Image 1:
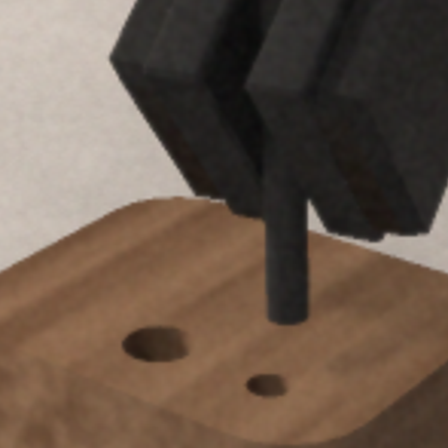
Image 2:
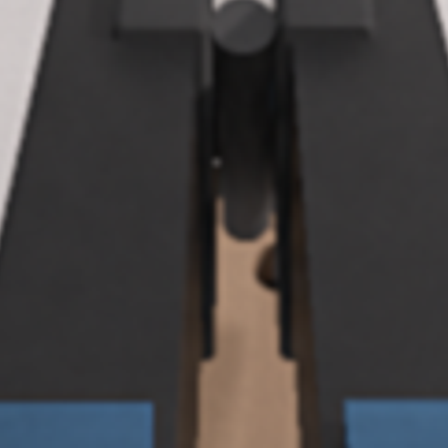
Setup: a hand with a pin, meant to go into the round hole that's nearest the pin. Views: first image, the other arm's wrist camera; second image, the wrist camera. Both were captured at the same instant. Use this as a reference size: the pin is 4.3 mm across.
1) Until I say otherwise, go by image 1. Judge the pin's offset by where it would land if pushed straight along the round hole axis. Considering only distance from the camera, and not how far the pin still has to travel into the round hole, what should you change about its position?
Move it farther from the camera

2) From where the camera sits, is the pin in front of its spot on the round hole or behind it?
in front

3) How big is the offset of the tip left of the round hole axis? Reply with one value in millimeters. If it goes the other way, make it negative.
-2

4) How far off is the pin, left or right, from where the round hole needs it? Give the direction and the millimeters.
2 mm right
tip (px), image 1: (287, 315)
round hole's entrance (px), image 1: (268, 385)
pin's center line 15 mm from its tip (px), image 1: (285, 178)
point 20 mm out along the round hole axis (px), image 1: (271, 211)
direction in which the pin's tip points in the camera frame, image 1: [0.06, 0.91, 0.41]
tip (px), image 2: (245, 218)
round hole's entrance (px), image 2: (278, 267)
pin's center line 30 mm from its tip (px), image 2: (243, 62)
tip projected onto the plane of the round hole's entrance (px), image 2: (250, 257)
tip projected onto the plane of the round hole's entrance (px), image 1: (286, 395)
